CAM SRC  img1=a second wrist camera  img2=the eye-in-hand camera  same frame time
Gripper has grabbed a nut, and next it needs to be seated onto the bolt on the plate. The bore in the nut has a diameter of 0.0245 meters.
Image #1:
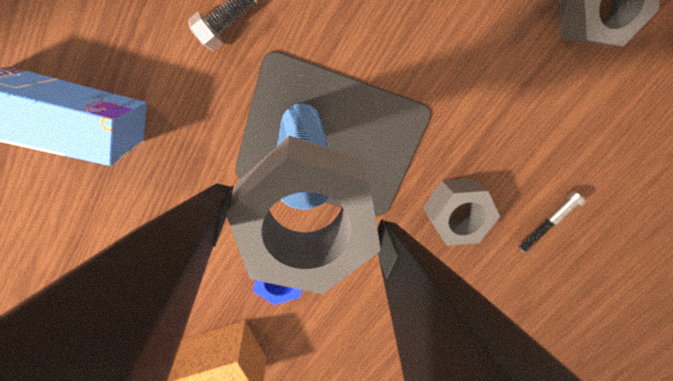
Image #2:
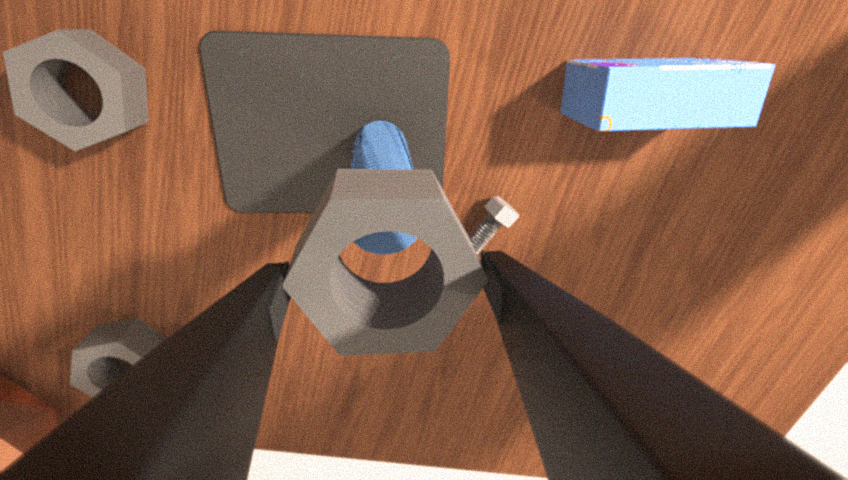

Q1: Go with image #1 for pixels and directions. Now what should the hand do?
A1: It's lined up and straight, so slide it straight on.
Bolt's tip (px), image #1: [304, 182]
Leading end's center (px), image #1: [305, 199]
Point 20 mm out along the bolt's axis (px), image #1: [306, 207]
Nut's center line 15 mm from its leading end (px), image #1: [306, 222]
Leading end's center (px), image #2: [385, 241]
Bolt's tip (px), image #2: [384, 220]
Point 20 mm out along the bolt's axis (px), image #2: [385, 252]
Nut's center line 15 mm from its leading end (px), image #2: [387, 270]
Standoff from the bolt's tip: 14 mm
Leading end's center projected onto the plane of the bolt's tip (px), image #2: [384, 219]
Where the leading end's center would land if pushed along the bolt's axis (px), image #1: [304, 182]
